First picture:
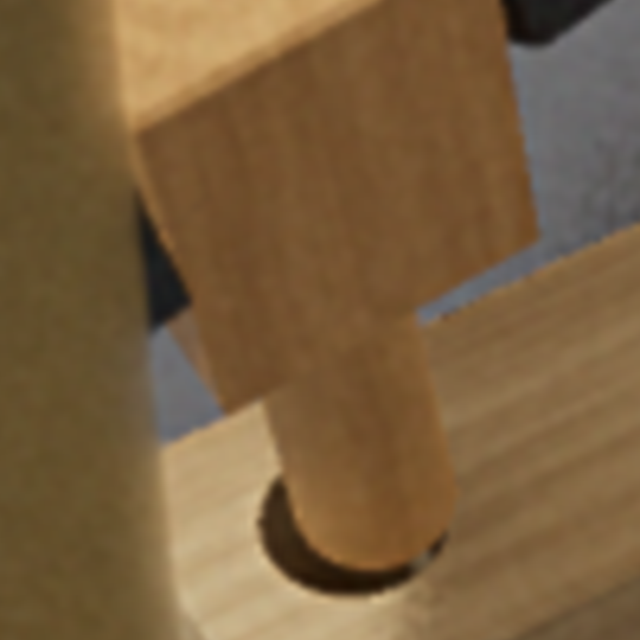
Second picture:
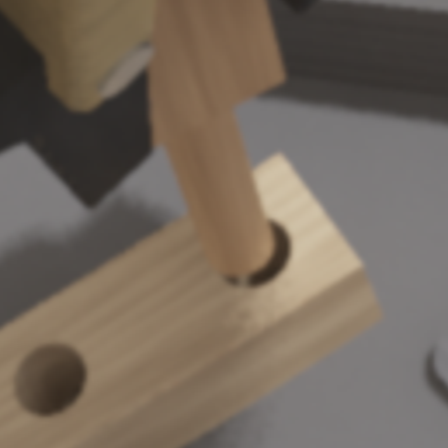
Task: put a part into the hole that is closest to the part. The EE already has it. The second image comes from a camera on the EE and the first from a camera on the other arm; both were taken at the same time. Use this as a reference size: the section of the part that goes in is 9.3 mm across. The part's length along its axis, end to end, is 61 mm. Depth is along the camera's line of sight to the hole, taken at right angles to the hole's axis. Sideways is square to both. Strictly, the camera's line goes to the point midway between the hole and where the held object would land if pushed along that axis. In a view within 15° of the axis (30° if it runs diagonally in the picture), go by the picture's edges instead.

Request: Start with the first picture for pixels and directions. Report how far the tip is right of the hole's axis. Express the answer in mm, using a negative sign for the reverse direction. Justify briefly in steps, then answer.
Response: Tip at (374, 495), hole at (353, 519)
Gap along the axis ≈ 2.1 mm
Pushed straight in, it lands at (376, 516)
Its miss has a component of 24.0 px right
Scale that way ≈ 17.51 px/mm
Offset = 24.0 / 17.51 = 1.4 mm
=> 1.4
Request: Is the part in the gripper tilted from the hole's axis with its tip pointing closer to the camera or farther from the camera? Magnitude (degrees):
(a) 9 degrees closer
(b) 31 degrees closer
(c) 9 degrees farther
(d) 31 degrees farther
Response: c
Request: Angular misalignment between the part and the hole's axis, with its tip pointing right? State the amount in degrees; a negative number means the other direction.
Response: 4
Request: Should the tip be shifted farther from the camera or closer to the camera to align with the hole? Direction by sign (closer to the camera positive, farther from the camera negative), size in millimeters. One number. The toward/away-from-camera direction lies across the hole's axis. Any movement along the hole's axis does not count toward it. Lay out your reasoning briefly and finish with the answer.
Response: The first picture: tip at (374, 495), hole at (353, 519)
The second picture: tip at (239, 247), hole at (253, 251)
Let g be the gap along the axis, d the offset away from the first picture's camera, and s the offset to the right in the first picture
s ≈ 1.4 mm
In the first picture it looks 1.3 mm out along the axis: 0.59 g + 0.81 d = 1.3
In the second picture it looks 1.4 mm out along the axis: 0.51 g - 0.8 d + 0.32 s = 1.4
Solving: g = 2.0 mm, d = 0.1 mm
=> 0.1
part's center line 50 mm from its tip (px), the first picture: (247, 22)
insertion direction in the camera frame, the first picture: [0.00, 0.56, 0.83]
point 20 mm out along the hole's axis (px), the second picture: (210, 180)
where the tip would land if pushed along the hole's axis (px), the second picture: (243, 254)
